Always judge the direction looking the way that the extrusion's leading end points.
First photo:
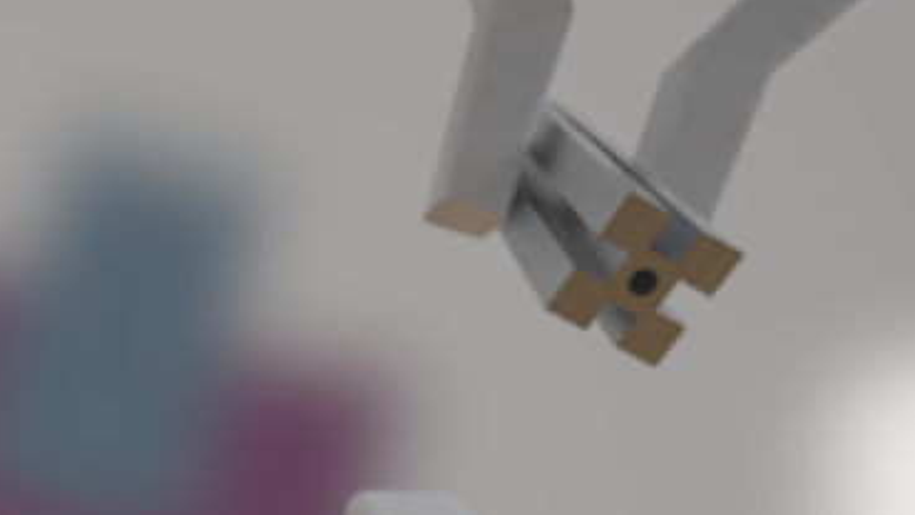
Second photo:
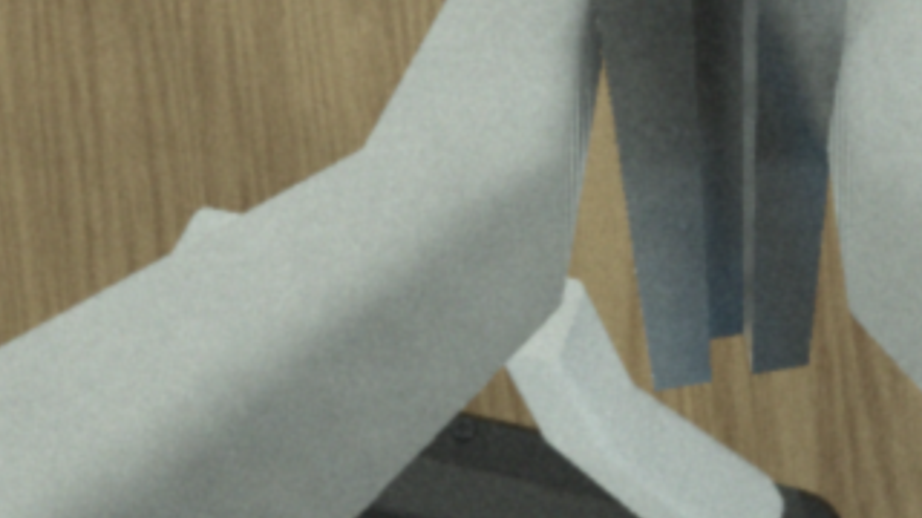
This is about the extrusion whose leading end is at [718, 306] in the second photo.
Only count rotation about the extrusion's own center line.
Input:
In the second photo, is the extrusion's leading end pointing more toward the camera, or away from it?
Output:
Away
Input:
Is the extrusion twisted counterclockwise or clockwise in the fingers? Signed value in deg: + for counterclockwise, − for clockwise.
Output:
11
